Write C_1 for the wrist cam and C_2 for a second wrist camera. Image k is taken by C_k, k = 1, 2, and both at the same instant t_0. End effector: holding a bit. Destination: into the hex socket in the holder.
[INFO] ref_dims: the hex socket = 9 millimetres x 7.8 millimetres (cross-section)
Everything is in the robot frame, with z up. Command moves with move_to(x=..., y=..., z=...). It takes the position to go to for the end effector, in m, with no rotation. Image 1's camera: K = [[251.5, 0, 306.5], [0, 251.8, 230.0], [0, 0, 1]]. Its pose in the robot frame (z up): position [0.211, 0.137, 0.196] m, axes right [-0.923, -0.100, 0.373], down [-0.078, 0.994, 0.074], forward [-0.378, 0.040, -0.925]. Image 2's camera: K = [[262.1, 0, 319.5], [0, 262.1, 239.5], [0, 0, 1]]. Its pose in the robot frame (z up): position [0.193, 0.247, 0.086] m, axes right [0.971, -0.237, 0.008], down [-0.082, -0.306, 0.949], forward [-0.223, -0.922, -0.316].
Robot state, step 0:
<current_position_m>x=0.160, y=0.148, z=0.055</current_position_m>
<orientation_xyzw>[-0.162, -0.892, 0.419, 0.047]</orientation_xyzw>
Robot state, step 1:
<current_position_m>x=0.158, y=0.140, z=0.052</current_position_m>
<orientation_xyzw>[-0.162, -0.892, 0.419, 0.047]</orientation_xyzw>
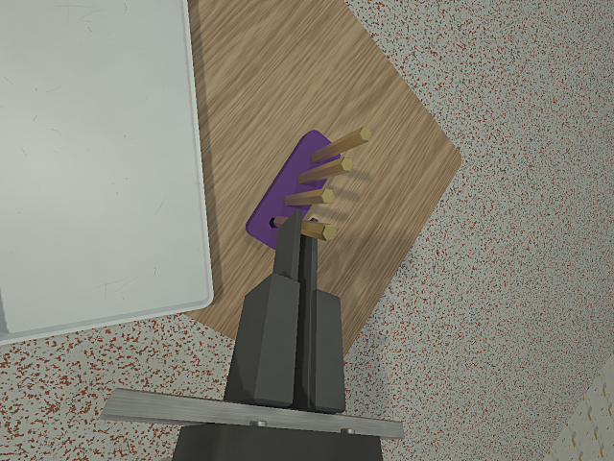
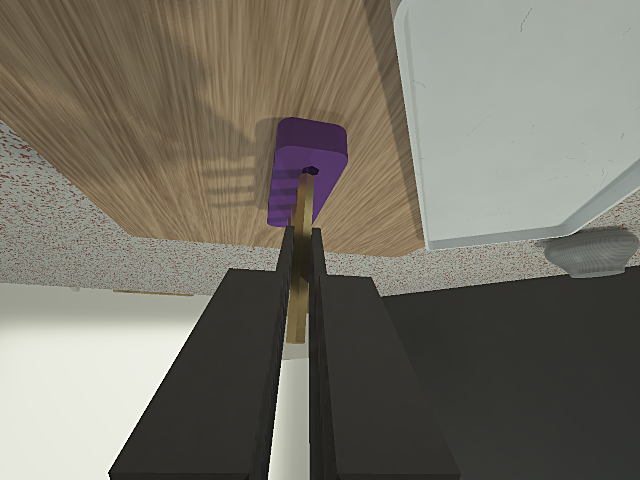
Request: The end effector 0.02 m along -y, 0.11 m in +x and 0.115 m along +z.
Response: move_to(x=0.268, y=0.120, z=0.167)

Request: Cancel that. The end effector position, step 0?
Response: x=0.160, y=0.148, z=0.055

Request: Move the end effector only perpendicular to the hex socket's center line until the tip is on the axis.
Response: move_to(x=0.160, y=0.142, z=0.052)
